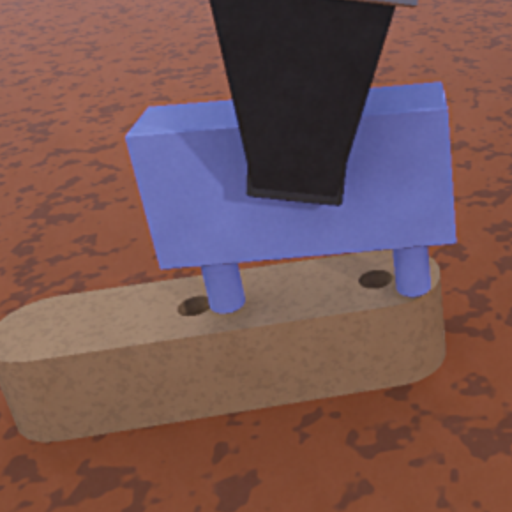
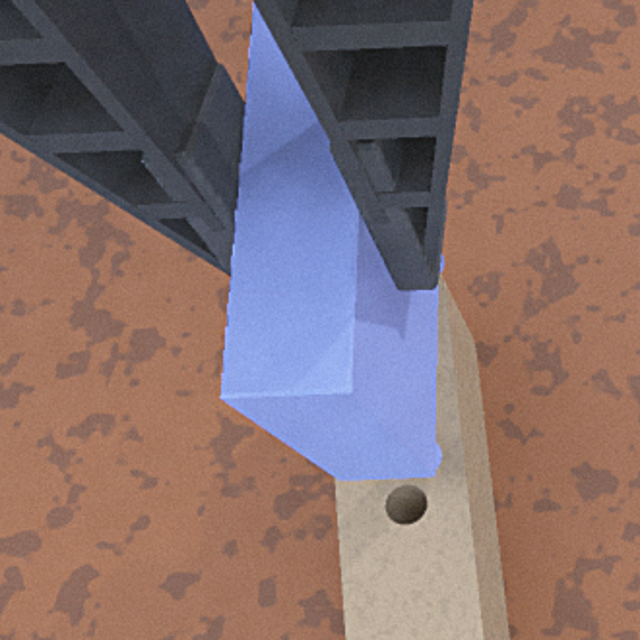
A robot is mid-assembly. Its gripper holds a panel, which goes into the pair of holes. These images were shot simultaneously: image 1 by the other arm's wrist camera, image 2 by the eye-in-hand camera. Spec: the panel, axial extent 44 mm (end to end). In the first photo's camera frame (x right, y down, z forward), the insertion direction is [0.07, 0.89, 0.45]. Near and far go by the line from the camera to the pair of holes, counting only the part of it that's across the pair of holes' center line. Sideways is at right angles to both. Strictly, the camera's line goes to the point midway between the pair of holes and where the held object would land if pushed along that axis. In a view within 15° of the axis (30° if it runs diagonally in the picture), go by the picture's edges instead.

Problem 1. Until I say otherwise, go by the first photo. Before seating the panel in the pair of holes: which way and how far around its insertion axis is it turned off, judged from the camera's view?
clockwise 6°
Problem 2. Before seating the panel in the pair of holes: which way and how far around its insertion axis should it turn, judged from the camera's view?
counterclockwise 6°
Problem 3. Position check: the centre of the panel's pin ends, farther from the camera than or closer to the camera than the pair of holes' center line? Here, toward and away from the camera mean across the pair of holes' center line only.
Closer
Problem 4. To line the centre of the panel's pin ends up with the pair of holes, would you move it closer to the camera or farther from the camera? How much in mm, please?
Farther, 7 mm
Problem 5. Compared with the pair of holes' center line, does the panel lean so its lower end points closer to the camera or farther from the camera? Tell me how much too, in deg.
0 deg
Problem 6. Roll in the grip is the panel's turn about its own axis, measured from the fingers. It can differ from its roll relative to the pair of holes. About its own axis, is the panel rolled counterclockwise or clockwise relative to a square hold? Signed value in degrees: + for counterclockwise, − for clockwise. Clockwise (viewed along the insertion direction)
0
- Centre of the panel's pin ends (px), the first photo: (321, 297)
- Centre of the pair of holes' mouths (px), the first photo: (286, 292)
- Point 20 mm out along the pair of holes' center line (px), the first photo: (272, 215)
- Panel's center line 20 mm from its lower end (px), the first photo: (308, 217)
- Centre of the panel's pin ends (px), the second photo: (424, 358)
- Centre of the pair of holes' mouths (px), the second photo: (397, 405)
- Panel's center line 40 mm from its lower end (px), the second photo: (316, 199)
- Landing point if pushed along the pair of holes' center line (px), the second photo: (427, 363)
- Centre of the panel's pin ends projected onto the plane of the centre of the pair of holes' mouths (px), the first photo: (322, 303)
